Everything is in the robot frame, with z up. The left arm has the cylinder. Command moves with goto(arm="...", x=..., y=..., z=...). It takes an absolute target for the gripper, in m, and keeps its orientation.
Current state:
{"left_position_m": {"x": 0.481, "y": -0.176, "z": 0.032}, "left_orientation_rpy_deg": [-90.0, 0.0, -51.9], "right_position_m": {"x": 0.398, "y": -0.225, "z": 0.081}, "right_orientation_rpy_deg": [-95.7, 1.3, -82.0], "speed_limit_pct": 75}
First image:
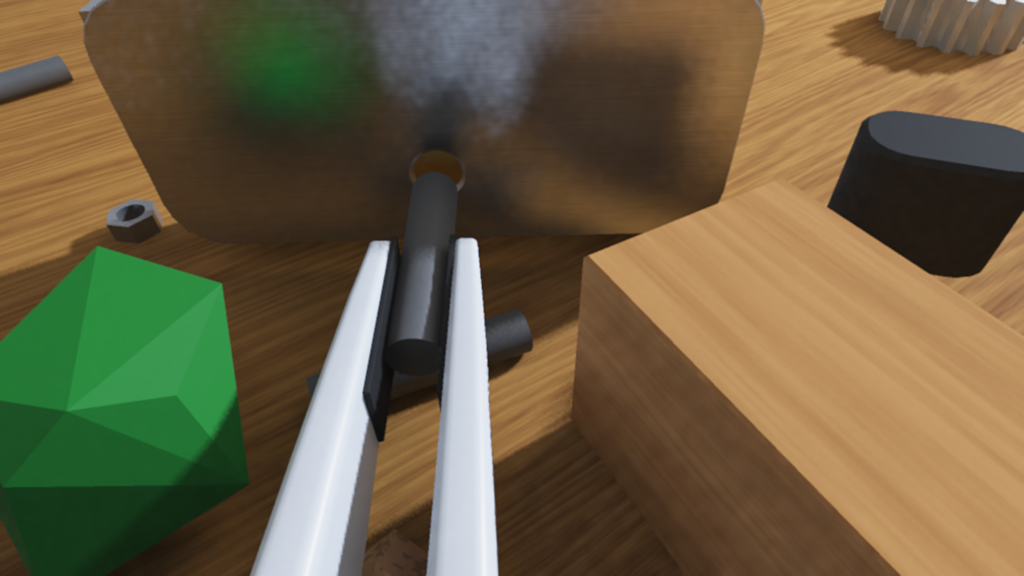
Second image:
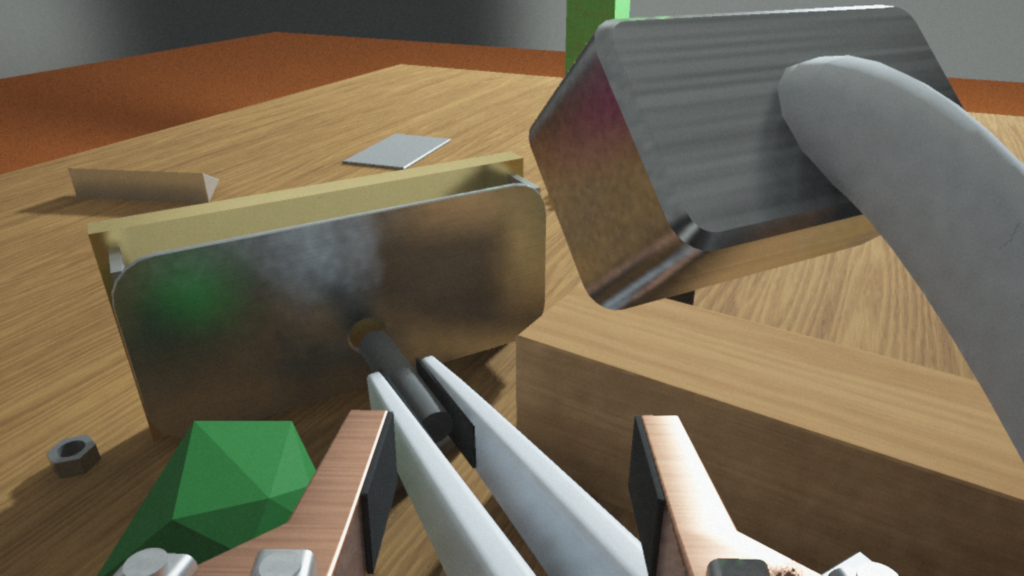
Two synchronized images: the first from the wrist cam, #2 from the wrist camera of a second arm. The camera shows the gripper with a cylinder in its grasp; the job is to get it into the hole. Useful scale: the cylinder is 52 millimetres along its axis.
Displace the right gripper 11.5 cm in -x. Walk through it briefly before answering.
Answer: Now at {"x": 0.398, "y": -0.225, "z": 0.081}
Move by {"x": -0.115, "y": 0.000, "z": 0.000}
x: 0.398 - 0.115 = 0.283
y: -0.225 + 0.000 = -0.225
z: 0.081 + 0.000 = 0.081
So: goto(arm="right", x=0.283, y=-0.225, z=0.081)
